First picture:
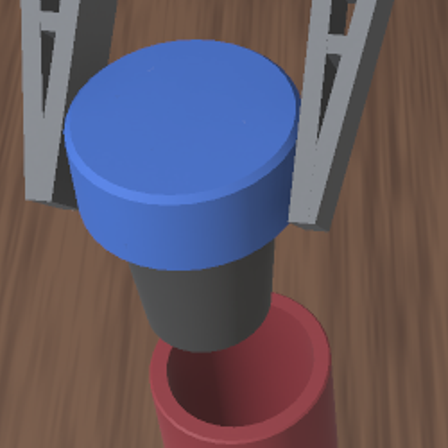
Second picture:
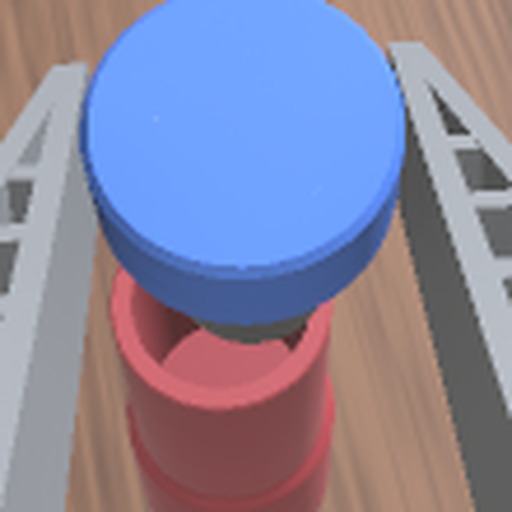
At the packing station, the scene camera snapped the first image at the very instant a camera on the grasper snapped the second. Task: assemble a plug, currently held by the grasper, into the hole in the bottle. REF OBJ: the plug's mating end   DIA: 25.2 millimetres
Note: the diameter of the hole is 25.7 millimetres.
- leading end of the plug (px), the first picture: [209, 301]
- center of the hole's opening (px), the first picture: [240, 361]
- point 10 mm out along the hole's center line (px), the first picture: [235, 328]
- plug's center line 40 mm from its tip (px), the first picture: [186, 133]
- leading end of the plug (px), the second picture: [251, 266]
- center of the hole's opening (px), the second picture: [221, 298]
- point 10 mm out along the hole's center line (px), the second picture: [218, 271]
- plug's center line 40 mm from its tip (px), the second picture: [243, 136]
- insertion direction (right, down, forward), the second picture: [0.00, 0.57, 0.82]
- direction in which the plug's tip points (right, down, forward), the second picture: [0.01, 0.54, 0.84]
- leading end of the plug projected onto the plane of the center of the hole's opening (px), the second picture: [253, 307]
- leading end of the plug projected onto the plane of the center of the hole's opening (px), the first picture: [217, 351]
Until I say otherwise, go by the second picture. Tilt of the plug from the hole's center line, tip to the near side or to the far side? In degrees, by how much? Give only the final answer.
far side, 2°
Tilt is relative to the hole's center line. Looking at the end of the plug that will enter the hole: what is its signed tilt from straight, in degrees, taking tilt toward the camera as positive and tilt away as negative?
-2°
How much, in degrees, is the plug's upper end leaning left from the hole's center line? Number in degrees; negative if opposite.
1
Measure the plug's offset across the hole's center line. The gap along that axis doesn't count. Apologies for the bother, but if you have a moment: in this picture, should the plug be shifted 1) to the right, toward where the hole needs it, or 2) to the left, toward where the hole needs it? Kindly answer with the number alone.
2
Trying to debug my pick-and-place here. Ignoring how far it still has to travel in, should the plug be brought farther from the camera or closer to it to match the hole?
Farther
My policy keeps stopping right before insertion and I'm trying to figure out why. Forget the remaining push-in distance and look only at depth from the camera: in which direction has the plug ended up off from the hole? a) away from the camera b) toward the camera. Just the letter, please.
b
